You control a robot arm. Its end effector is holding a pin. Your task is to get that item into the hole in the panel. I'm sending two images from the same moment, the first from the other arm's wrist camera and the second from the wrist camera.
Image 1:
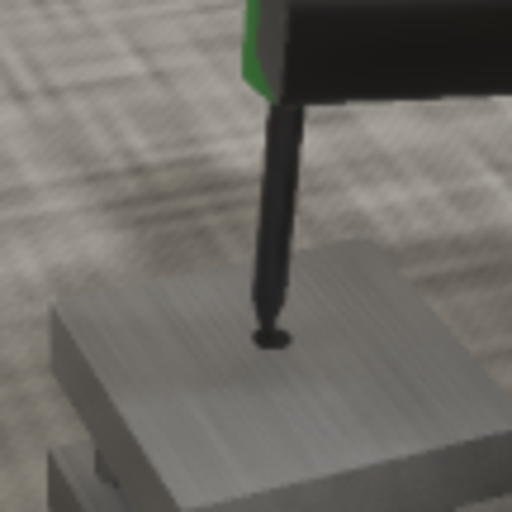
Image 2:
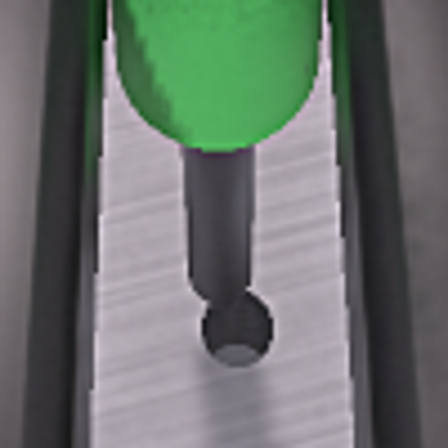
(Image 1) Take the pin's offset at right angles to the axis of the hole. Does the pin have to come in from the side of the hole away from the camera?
No

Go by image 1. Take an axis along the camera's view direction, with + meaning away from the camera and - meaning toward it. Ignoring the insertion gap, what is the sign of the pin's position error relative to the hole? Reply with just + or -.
-

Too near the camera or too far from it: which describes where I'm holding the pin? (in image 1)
Too near the camera.
